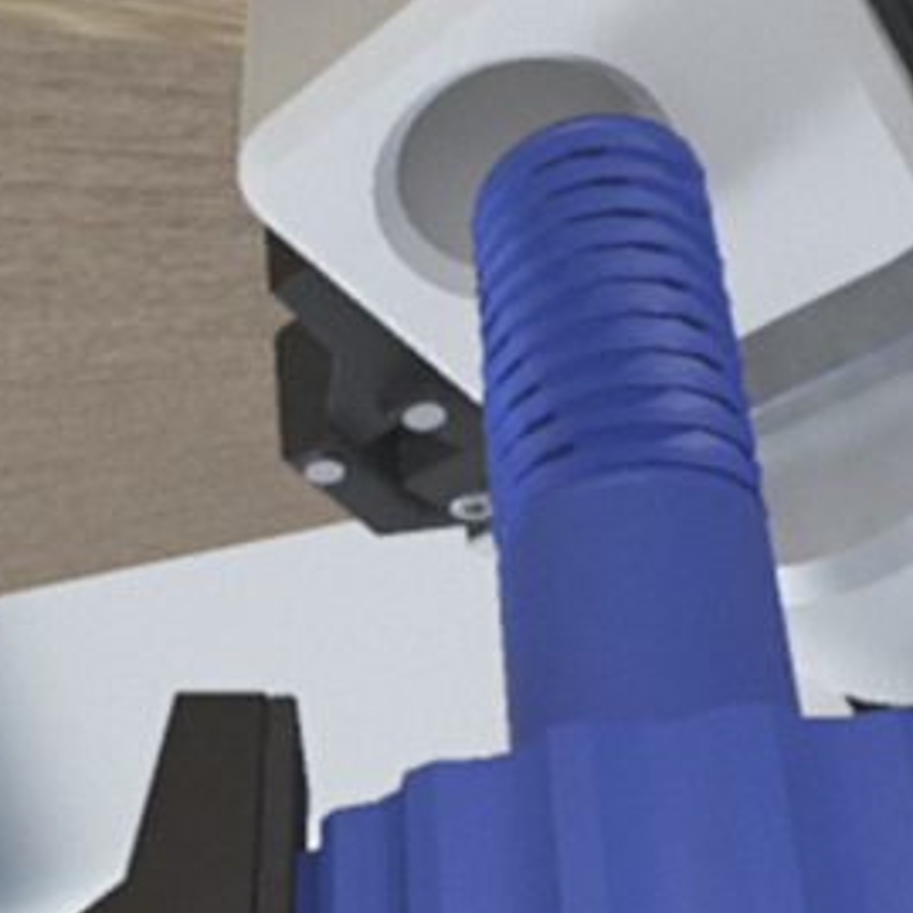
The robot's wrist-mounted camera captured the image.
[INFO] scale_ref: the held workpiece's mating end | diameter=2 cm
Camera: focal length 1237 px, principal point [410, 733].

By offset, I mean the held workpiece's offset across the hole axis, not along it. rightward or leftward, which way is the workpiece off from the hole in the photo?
rightward
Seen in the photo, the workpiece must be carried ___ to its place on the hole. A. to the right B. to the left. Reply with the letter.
B
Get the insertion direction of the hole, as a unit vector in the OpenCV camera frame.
[-0.02, -0.90, 0.43]
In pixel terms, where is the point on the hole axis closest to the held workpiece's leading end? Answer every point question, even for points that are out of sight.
[526, 210]
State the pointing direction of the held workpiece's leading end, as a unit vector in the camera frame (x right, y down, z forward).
[-0.03, -0.91, 0.41]
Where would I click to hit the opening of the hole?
[524, 191]
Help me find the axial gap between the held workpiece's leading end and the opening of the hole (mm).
2 mm
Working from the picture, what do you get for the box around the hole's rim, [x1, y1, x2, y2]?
[396, 75, 654, 288]
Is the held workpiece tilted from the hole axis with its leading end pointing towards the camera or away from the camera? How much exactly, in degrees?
towards, 1°
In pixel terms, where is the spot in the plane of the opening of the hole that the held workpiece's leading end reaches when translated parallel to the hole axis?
[585, 189]
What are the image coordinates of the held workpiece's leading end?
[587, 208]
